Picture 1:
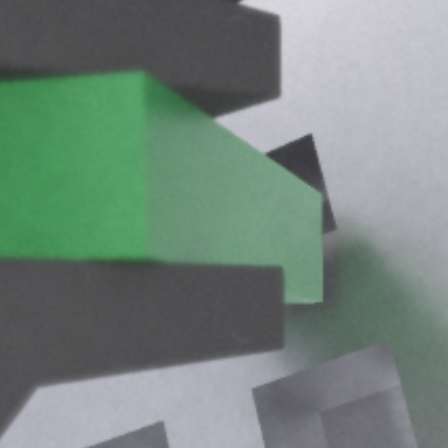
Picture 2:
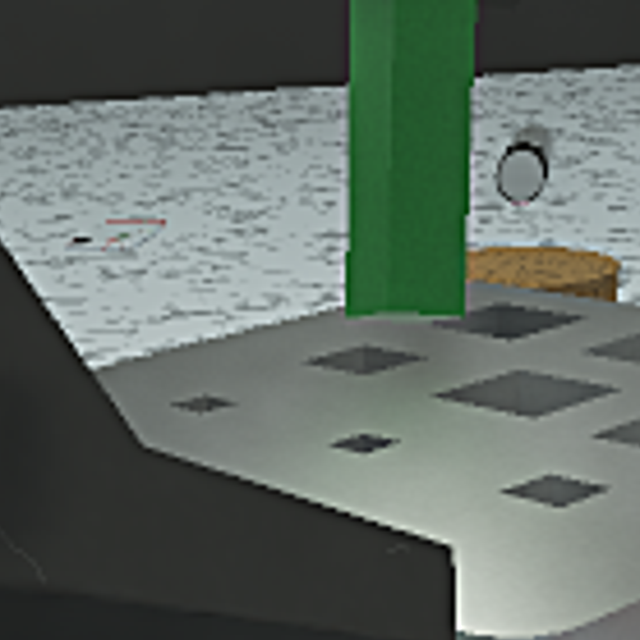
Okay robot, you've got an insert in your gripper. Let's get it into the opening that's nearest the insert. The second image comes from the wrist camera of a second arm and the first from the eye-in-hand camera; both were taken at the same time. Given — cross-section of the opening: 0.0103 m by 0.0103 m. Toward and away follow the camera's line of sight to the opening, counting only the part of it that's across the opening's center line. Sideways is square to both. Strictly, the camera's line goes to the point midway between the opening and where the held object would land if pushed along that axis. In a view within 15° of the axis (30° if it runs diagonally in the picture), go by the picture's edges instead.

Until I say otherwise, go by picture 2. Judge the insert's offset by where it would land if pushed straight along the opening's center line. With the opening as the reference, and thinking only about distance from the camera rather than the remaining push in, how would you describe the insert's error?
Further from the camera than the target
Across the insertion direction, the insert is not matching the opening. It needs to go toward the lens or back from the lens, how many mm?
Toward the lens, 3.8 mm.
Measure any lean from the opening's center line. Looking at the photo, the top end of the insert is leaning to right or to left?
right
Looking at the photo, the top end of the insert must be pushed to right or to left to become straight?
left
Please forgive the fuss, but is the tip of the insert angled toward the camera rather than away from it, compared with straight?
Yes
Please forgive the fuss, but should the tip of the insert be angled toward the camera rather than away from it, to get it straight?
No
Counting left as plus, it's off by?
-4.7 mm
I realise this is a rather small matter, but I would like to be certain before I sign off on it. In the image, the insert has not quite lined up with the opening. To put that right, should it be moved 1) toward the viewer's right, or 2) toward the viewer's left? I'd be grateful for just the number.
2
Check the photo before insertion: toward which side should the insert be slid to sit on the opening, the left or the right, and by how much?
The left, 4.7 mm
